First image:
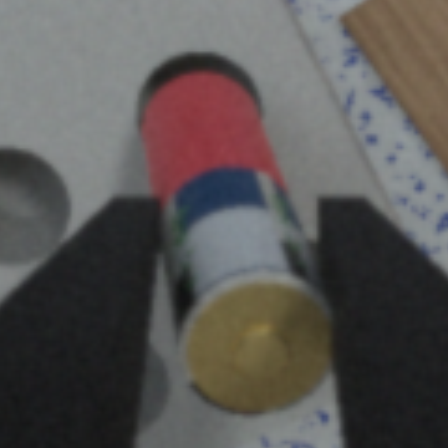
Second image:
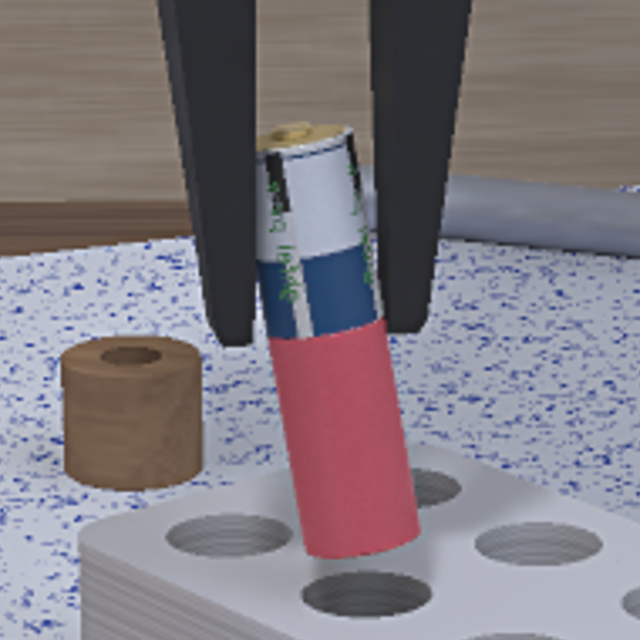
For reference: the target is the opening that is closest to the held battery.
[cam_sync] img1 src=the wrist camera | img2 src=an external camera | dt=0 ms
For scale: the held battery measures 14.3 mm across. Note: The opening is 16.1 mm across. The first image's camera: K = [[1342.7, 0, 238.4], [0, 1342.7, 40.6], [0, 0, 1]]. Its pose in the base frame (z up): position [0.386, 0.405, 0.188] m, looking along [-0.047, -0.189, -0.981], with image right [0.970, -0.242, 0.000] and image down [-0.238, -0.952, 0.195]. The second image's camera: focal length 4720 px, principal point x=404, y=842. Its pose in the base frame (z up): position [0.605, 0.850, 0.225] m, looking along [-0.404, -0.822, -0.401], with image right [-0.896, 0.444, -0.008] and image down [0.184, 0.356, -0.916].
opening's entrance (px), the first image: x=199, y=113
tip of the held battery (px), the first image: x=200, y=126
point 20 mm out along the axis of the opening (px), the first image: x=194, y=157
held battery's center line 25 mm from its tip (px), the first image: x=225, y=218
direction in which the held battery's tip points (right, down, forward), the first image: [-0.13, -0.33, 0.94]
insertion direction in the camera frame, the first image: [0.00, -0.20, 0.98]
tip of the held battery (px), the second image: x=363, y=543
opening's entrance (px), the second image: x=366, y=594
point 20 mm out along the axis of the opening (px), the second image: x=364, y=438
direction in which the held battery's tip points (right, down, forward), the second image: [0.16, 0.94, 0.29]
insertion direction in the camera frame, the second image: [0.01, 0.92, 0.40]
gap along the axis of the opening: 6.6 mm
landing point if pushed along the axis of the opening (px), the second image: x=363, y=594
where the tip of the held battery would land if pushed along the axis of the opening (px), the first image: x=202, y=113
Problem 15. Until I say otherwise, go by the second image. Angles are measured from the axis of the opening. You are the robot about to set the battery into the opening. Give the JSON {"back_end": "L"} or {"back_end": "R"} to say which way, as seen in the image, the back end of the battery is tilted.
{"back_end": "L"}
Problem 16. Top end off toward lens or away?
away
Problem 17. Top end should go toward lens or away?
toward
